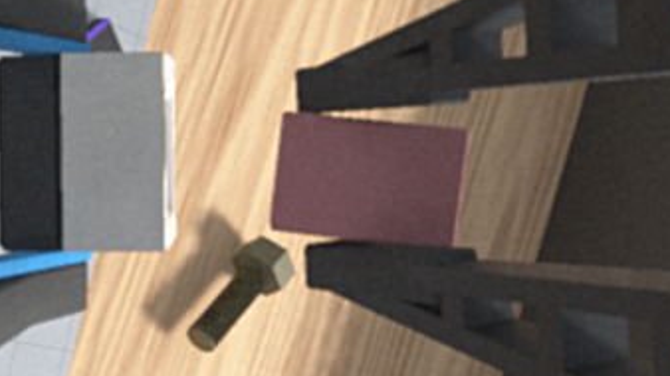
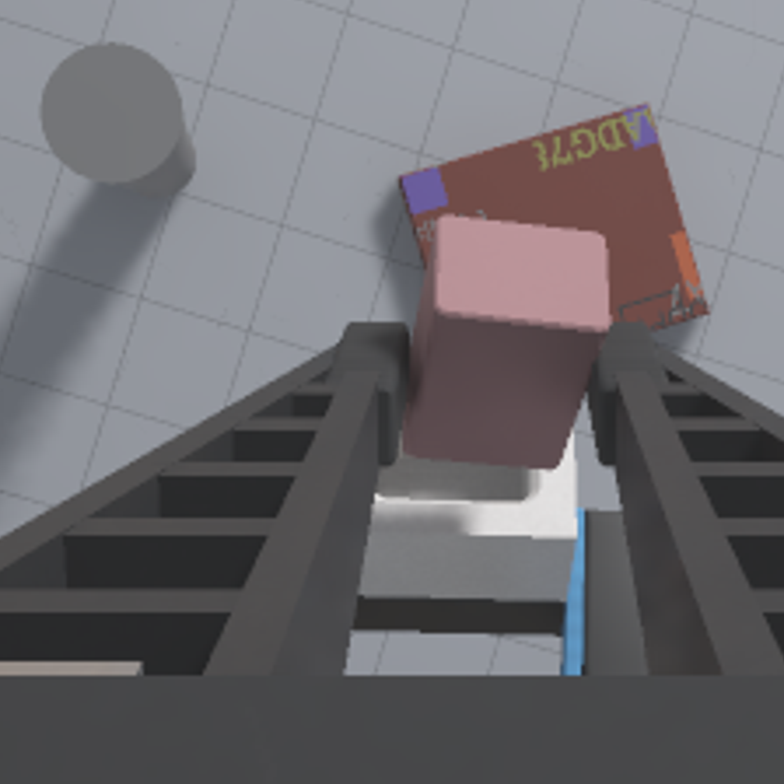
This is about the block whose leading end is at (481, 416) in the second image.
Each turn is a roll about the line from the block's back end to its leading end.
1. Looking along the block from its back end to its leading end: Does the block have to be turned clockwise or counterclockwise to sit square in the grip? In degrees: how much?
0°
